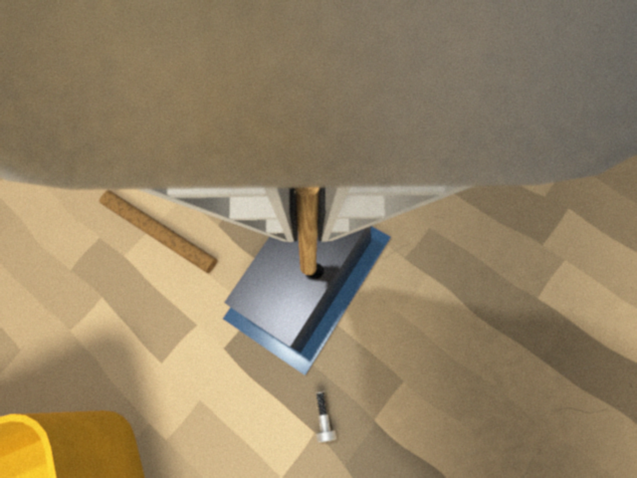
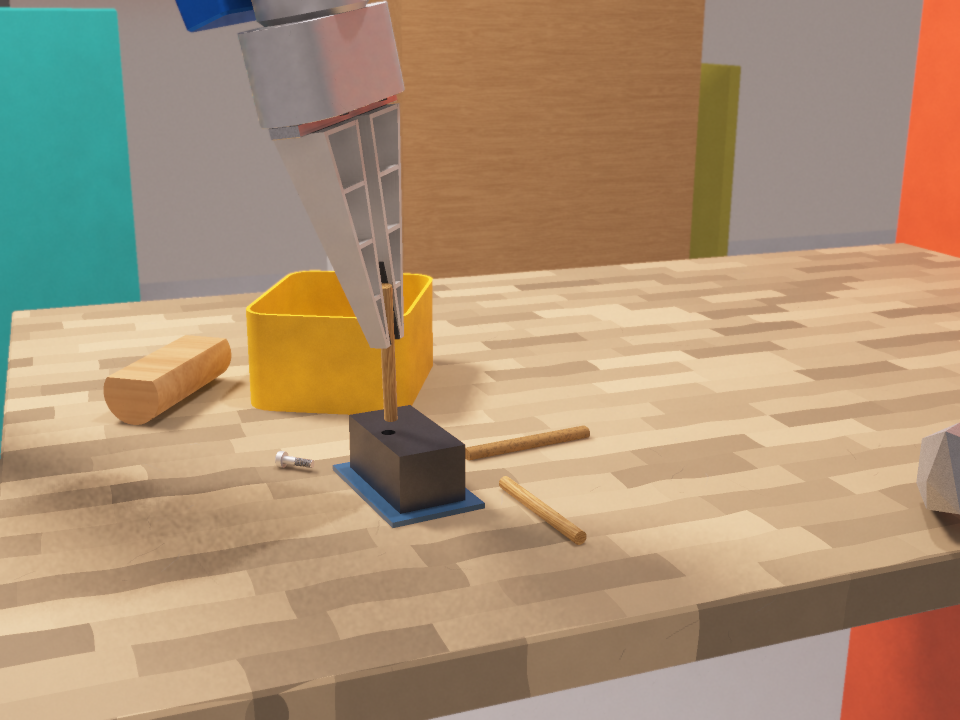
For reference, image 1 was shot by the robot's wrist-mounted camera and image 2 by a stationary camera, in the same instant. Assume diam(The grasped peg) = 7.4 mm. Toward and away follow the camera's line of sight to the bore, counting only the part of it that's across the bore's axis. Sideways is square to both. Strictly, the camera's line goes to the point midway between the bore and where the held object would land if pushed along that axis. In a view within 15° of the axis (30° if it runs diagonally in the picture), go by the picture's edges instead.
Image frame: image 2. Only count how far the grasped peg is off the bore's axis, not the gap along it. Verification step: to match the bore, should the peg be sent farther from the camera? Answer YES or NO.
NO
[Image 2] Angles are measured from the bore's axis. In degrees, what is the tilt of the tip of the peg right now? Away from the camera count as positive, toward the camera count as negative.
+8°
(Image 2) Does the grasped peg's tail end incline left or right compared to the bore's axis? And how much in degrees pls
2 degrees left
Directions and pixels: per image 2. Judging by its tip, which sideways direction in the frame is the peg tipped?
Right
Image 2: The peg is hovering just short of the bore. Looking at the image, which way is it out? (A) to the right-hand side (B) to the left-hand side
A
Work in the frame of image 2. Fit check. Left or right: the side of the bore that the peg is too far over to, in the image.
Right
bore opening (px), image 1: (315, 271)
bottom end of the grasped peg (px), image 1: (308, 267)
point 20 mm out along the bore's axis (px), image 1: (310, 259)
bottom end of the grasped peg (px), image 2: (391, 418)
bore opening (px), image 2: (388, 432)
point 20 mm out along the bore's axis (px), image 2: (387, 397)
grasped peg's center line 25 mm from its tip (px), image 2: (389, 377)
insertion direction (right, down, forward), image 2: [-0.01, 0.96, 0.29]
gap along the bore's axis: 7.1 mm
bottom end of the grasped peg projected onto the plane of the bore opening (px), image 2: (391, 430)
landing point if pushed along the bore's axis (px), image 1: (310, 271)
